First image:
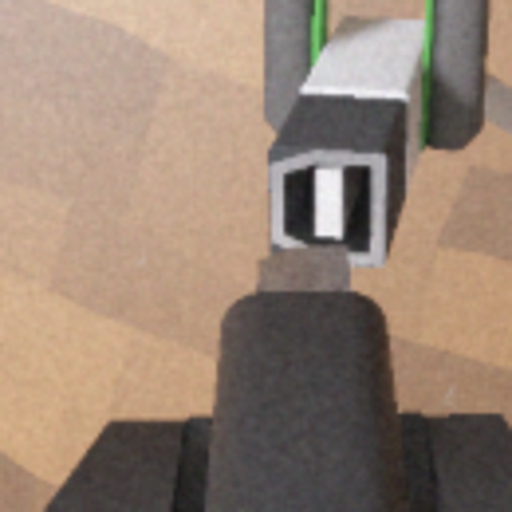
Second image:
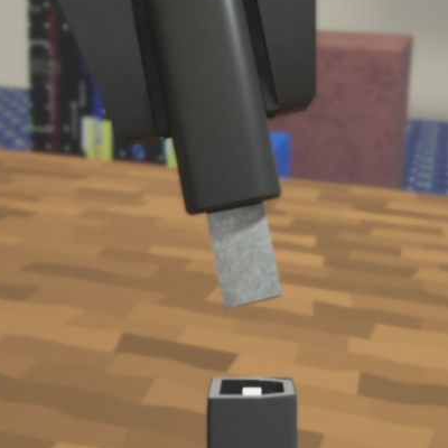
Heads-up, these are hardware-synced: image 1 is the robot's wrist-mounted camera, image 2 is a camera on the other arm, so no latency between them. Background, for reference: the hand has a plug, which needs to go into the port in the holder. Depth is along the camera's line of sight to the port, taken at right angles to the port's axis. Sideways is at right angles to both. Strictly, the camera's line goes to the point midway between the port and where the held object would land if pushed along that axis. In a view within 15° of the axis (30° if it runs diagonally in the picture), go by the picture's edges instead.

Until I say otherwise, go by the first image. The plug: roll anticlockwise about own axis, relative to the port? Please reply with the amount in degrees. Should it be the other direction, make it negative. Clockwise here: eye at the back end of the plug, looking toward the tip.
0.4
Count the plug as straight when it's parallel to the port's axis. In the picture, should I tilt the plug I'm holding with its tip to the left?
No
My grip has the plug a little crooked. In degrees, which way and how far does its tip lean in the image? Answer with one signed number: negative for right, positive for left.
10.5°
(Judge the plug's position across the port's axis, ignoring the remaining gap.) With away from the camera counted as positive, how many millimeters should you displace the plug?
-3 mm
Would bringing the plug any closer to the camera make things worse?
No
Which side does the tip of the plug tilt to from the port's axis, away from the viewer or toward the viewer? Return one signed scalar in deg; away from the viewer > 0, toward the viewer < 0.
4.5
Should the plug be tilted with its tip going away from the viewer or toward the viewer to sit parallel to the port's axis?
Toward
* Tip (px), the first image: x=303, y=289
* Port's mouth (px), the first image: x=327, y=207
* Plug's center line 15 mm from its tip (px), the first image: x=305, y=385
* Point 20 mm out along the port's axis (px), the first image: x=280, y=318
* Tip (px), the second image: x=253, y=299
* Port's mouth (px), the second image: x=252, y=387
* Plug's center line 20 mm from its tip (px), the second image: x=223, y=146
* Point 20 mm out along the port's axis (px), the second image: x=252, y=222
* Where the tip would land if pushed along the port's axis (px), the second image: x=253, y=382
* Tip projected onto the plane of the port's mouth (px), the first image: x=325, y=235
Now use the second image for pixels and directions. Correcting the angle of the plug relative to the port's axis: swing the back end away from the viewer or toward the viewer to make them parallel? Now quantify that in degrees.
0.5° away
